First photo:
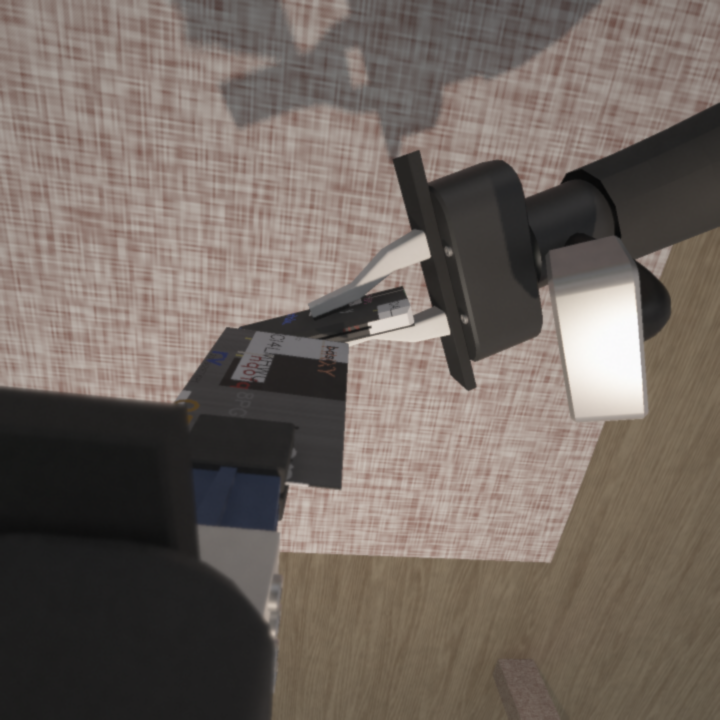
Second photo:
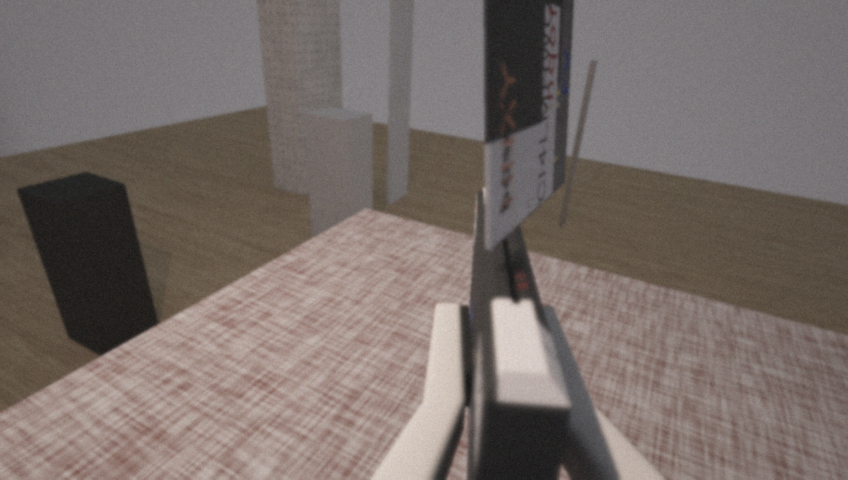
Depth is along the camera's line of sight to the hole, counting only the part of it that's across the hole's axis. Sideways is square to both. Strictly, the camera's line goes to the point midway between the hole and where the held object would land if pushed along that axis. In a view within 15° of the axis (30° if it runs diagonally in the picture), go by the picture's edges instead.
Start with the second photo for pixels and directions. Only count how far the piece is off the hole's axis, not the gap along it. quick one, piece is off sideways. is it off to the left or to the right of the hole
to the right
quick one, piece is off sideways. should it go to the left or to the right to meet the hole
to the left
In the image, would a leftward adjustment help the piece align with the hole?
Yes
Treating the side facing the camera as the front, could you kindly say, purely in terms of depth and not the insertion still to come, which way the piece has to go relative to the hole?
Toward the front
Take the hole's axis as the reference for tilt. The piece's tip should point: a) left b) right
a
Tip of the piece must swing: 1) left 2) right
1
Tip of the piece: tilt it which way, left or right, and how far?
4° to the left
